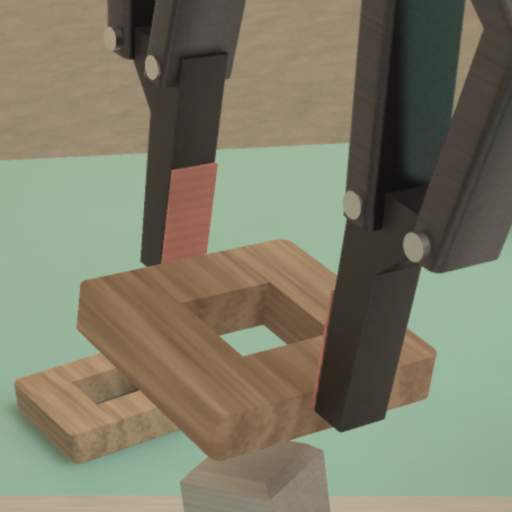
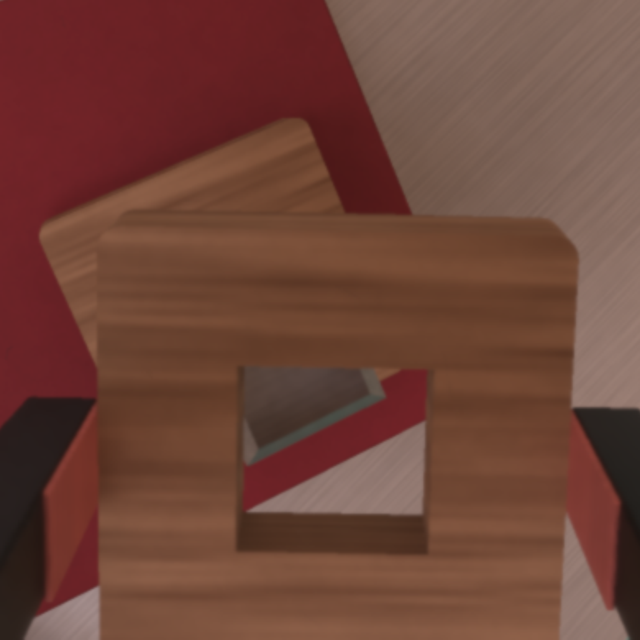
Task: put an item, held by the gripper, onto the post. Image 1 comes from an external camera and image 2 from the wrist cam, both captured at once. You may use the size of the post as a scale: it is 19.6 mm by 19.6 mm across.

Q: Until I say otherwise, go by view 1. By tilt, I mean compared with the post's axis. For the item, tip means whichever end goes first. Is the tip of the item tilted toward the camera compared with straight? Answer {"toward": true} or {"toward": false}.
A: {"toward": false}

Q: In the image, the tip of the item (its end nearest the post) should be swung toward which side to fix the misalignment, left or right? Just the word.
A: right

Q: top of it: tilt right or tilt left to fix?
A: left

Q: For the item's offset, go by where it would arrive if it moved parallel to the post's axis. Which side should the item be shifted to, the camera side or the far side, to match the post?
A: The camera side, 3.0 mm.

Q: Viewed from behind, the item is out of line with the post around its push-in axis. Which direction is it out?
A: Clockwise
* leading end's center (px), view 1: [250, 361]
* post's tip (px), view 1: [251, 456]
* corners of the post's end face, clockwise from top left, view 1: [193, 468], [237, 431], [308, 444], [265, 483]
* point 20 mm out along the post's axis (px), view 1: [238, 358]
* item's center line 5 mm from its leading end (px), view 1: [253, 338]
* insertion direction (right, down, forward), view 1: [0.11, 0.95, 0.31]
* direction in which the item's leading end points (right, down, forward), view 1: [-0.13, 0.90, 0.41]
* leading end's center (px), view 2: [334, 427]
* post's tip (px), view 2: [291, 365]
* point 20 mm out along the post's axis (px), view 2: [326, 402]
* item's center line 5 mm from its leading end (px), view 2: [334, 445]
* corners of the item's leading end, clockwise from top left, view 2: [114, 208], [563, 217], [542, 634], [116, 627]
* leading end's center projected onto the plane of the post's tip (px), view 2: [302, 391]
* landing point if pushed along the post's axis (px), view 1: [261, 447]

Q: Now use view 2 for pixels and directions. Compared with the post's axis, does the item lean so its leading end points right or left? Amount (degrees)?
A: right, 13.5°

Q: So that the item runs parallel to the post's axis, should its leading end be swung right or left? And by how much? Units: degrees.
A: left, 13.5°
